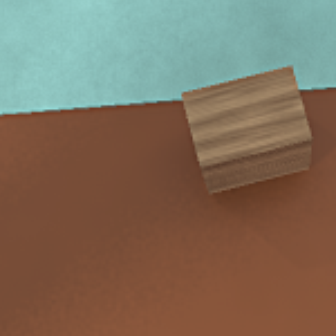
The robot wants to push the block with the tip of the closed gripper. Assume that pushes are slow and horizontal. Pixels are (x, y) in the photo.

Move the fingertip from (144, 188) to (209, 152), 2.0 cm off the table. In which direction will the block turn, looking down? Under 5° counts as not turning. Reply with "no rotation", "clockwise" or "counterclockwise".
no rotation
